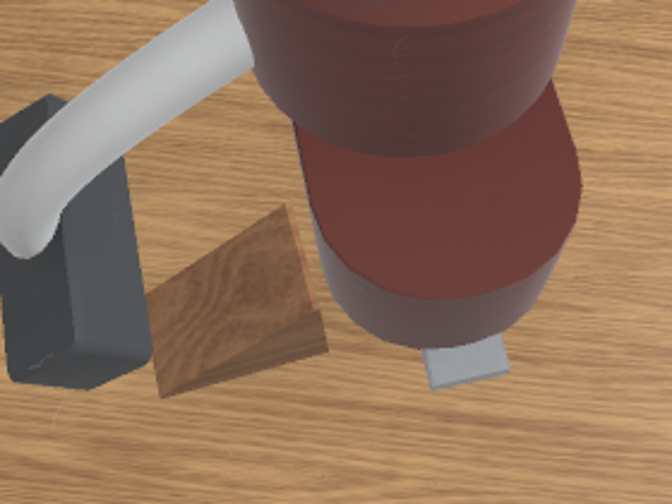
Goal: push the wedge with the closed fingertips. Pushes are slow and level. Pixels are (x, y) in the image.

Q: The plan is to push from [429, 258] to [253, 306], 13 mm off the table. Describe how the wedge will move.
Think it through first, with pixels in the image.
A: In the image, it goes mostly left.
The center of mass is at [252, 304].
The push's line passes through the center of mass.
Pushing left, through the center of mass, slides it with almost no turn.
Answer: It slides along with almost no turn.
